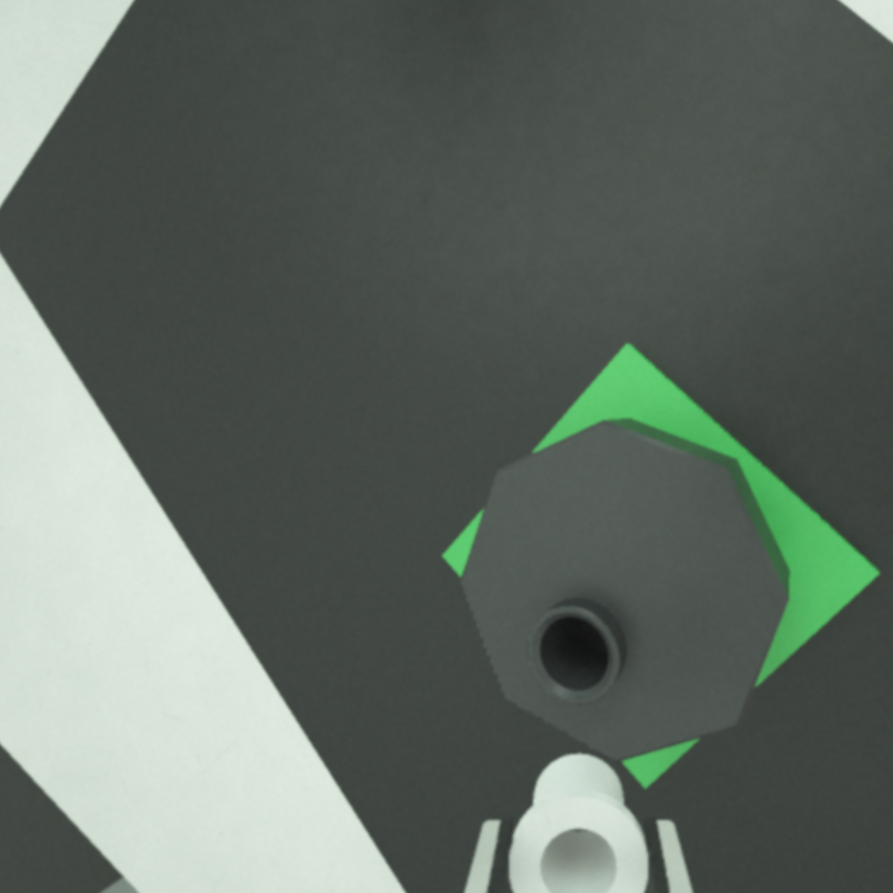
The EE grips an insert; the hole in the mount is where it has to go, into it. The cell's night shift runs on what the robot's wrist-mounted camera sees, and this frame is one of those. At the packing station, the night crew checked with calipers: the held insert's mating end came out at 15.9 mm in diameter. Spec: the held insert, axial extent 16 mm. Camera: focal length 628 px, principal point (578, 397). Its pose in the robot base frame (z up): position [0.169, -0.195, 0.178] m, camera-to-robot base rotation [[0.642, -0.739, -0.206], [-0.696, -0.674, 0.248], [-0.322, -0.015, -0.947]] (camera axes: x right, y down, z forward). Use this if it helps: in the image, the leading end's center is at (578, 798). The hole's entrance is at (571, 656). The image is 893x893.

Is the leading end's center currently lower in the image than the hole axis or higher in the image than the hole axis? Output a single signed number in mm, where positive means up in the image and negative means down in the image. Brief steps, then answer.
Leading end at (578, 798), hole at (571, 656)
Gap along the axis ≈ 31.1 mm
Pushed straight in, it lands at (623, 717)
Its miss has a component of 53.6 px down in the image
Scale that way ≈ 4.39 px/mm
Offset = 53.6 / 4.39 = 12.2 mm
Answer: -12.2
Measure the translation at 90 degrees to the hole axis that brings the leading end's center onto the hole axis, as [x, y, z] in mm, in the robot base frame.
[0.6, 17.3, 0.0]
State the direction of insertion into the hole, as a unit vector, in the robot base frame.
[0.00, 0.00, -1.00]
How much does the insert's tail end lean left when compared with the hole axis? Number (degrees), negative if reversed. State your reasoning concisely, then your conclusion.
Leading end at (578, 798)
10 mm back along its center line: (578, 837)
If it were straight, that would be at (559, 834)
The difference has a component of 19.0 px right
At about 5.91 px/mm, that's 19.0 / 5.91 = 3.2 mm
Its tail end leans asin(3.2 / 10) = 19° that way, so its leading end points left
Answer: -19
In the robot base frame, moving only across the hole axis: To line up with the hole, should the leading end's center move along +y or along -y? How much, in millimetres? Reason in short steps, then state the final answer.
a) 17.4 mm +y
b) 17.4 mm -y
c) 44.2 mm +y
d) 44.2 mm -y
Move right ≈ -12.3 mm, along [0.68, -0.74, 0.00]
Move down in the image ≈ -12.2 mm, along [-0.74, -0.68, 0.00]
y: -12.3 × -0.74 + -12.2 × -0.68 = 17.4 mm
Answer: a
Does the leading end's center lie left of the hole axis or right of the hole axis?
Right
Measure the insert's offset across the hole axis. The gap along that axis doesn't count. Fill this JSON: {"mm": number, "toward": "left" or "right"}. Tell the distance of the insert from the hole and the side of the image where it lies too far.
{"mm": 12.3, "toward": "right"}
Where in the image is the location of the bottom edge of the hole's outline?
(571, 693)
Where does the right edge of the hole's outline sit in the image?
(606, 660)
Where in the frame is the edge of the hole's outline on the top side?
(571, 618)
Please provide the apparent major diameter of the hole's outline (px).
77 px
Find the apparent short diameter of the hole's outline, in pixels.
66 px
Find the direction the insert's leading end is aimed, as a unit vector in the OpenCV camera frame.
[0.00, 0.00, 1.00]
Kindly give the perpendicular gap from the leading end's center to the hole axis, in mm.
17.4 mm
